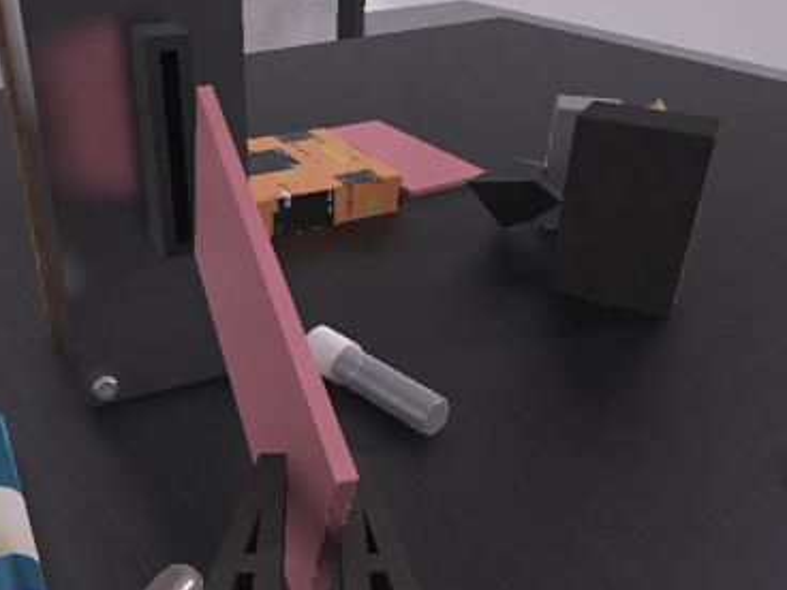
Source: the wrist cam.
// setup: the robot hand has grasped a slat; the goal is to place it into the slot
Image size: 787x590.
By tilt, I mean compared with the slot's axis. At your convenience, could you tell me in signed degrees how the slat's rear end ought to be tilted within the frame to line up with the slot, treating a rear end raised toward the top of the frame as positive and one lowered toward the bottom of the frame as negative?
+17°
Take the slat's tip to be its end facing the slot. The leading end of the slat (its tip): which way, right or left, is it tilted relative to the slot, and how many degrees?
Right, 7°
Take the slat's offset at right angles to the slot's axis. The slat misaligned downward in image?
Yes
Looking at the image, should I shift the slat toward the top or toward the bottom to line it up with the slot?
Shift it toward the top of the image.
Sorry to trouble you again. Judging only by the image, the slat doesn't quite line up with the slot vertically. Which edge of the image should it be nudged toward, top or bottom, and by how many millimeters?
Top, 0.8 mm
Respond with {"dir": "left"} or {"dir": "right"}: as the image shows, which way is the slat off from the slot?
{"dir": "right"}
